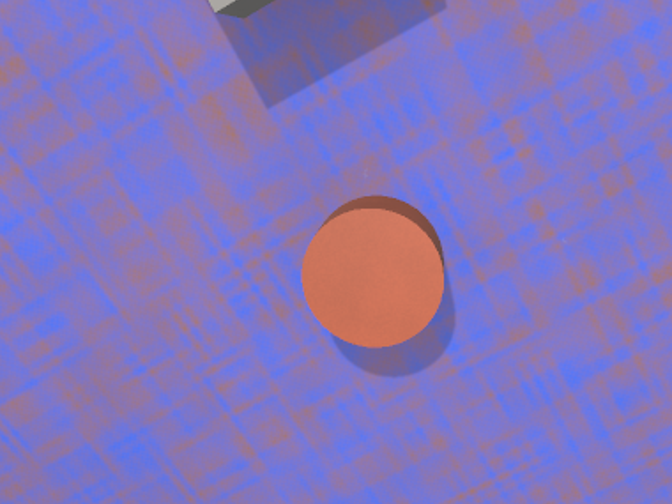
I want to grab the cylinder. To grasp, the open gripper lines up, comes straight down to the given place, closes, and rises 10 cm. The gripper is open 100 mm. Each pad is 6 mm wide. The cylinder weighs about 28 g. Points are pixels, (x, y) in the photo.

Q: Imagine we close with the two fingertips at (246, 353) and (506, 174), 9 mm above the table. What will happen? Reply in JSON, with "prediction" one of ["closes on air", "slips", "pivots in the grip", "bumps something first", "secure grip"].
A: {"prediction": "secure grip"}
